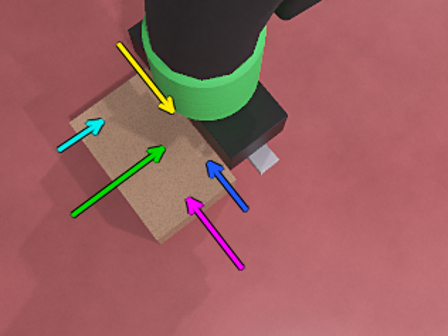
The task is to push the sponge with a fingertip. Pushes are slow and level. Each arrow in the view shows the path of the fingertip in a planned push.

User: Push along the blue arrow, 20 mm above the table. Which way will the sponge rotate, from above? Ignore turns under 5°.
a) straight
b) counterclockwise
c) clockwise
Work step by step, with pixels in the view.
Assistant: The push goes from (245, 209) to (209, 163).
In the view, it goes mostly up.
The center of mass is at (153, 155).
The push's line passes right of the center of mass.
Pushing up, right of the center of mass, turns it counterclockwise.
Answer: b
